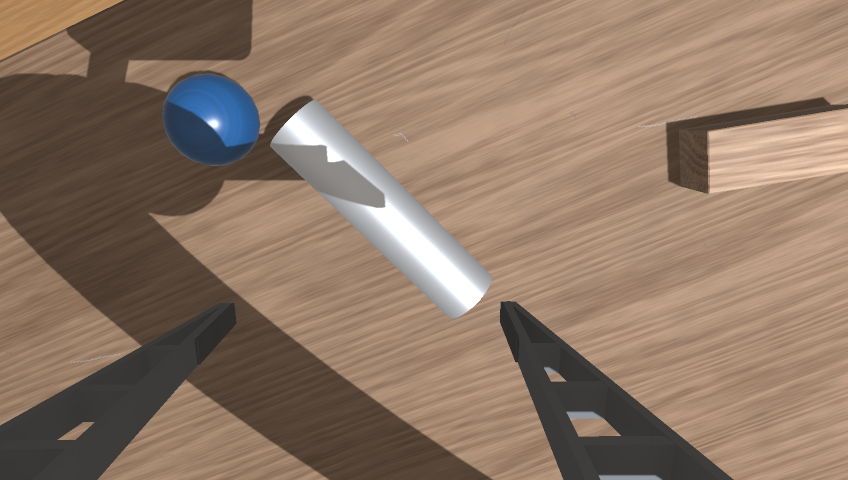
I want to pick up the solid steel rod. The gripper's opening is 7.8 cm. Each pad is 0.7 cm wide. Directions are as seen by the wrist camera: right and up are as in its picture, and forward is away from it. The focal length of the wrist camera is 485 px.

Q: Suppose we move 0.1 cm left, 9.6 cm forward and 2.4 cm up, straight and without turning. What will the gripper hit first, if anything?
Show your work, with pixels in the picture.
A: Path of the gripper's tip: (368, 312) to (388, 234)
Height above the table: 15.3 cm to 5.5 cm
Nothing is in the way.
Answer: Nothing
